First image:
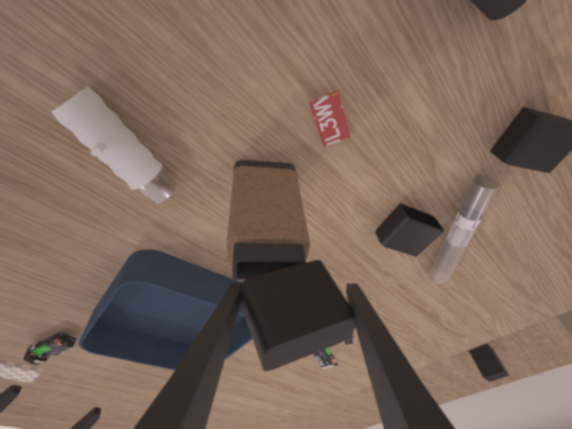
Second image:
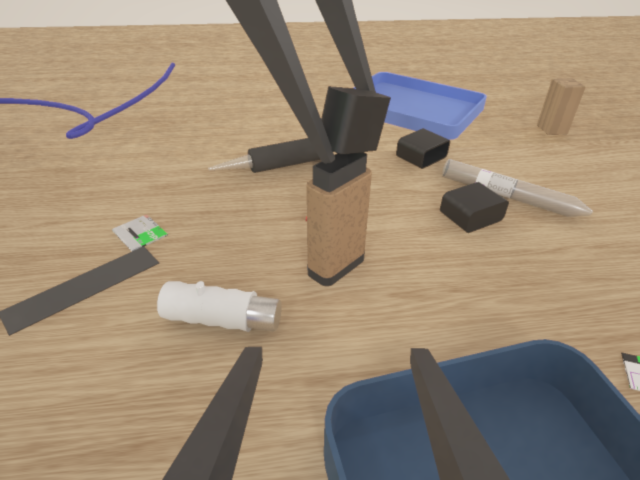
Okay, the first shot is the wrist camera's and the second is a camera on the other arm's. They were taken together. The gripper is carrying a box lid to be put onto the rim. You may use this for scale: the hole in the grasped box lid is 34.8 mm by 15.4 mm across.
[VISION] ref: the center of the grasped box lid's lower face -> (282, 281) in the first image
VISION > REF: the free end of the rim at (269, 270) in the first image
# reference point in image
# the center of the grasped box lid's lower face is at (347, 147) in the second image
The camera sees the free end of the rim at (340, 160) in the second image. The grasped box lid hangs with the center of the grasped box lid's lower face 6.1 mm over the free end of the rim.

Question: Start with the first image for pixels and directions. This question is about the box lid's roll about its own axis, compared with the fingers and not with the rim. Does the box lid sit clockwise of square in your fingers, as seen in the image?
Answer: Yes

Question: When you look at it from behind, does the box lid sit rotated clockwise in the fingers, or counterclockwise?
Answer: clockwise

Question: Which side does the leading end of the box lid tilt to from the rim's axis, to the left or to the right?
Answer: Left

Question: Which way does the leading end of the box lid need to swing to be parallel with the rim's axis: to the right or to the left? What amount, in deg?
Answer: Right, 18 degrees

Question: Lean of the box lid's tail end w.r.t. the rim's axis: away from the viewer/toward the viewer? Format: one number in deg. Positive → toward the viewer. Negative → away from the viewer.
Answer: -2

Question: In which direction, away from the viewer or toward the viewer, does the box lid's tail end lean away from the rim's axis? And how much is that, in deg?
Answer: Away, 2 degrees

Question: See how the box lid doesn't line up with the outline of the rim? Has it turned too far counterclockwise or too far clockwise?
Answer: counterclockwise

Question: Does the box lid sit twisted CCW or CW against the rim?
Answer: It sits twisted 2° CCW.

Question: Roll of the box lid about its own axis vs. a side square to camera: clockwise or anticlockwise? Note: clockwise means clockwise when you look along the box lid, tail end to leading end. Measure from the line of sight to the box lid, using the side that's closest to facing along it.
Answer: Clockwise

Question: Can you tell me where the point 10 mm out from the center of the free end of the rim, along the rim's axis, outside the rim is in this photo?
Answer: (269, 289)

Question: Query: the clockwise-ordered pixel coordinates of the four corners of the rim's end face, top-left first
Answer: (232, 260), (307, 261), (302, 280), (232, 279)

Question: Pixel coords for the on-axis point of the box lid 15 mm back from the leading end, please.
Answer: (295, 310)

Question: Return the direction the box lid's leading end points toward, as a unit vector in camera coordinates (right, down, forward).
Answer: [-0.38, -0.62, 0.68]

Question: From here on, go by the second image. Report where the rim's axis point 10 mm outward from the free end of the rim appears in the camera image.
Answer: (341, 144)

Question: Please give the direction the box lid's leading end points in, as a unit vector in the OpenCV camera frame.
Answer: [-0.21, 0.88, 0.42]

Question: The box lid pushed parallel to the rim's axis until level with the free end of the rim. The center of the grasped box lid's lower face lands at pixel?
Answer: (346, 156)

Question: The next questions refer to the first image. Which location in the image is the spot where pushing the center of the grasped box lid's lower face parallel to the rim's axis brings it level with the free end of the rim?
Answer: (281, 270)
